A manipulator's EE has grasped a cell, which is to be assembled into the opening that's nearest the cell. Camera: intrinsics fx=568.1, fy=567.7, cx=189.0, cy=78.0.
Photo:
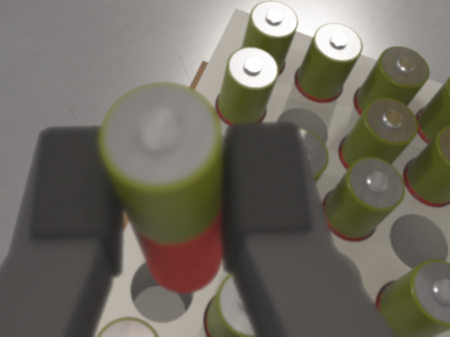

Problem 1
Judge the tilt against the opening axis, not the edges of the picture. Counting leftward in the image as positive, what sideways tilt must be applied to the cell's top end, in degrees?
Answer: -8°
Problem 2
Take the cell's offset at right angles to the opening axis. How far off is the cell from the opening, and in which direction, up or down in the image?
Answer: 2.9 mm down
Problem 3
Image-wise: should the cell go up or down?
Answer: Up
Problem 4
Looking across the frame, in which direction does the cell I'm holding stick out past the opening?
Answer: To the right.
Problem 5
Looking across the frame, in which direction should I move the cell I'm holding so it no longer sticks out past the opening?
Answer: To the left.
